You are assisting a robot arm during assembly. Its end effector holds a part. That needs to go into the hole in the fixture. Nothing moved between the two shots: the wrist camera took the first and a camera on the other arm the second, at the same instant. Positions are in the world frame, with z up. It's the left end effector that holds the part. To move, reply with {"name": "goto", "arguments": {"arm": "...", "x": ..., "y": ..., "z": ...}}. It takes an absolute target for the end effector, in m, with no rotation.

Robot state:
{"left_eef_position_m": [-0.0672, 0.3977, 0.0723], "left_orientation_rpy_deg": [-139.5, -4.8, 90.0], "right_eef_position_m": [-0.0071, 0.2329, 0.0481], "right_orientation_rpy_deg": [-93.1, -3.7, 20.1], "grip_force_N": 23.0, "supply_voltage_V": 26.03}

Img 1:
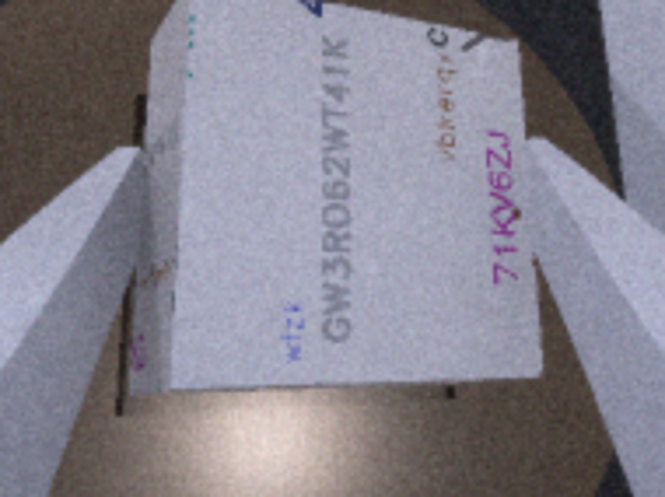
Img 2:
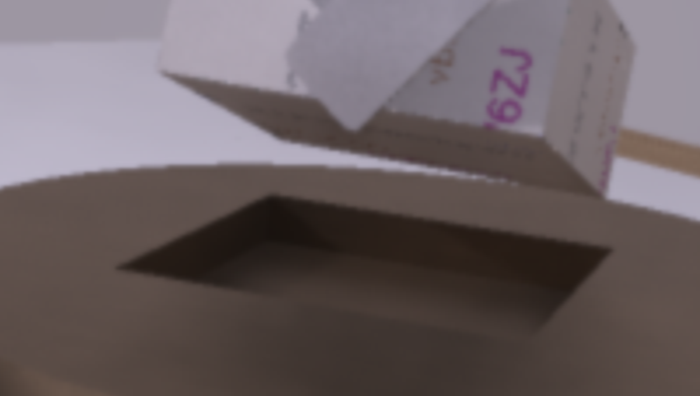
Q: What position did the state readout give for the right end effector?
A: [-0.0071, 0.2329, 0.0481]

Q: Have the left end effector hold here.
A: {"name": "goto", "arguments": {"arm": "left", "x": -0.0672, "y": 0.3977, "z": 0.0723}}
